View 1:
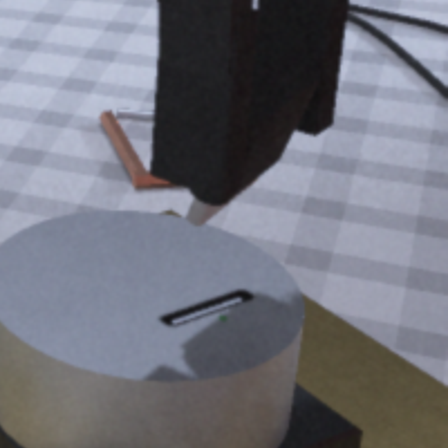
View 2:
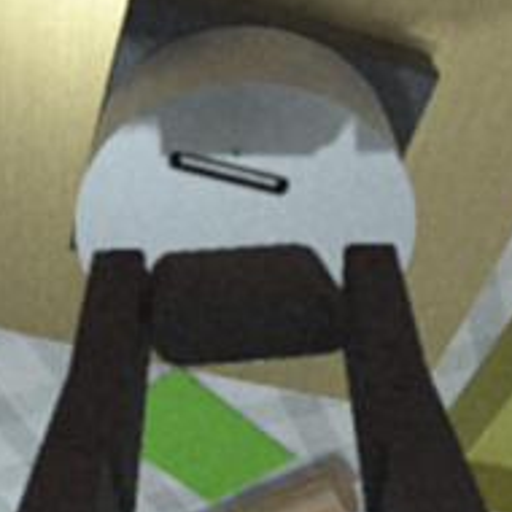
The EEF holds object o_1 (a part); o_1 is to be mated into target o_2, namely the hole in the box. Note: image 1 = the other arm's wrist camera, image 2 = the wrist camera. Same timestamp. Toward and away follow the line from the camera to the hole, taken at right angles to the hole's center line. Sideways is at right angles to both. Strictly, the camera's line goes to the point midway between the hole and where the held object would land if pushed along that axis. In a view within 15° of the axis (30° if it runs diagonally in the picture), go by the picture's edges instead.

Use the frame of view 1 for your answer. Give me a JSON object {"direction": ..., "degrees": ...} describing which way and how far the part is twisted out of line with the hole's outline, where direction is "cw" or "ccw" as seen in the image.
{"direction": "ccw", "degrees": 18}
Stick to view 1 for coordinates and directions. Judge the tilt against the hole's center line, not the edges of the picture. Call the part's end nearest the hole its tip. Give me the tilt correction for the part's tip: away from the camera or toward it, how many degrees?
Toward the camera, 14°
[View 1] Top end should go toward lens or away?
away
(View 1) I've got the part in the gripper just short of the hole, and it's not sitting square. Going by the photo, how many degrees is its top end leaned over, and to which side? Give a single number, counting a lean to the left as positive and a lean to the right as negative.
-13°
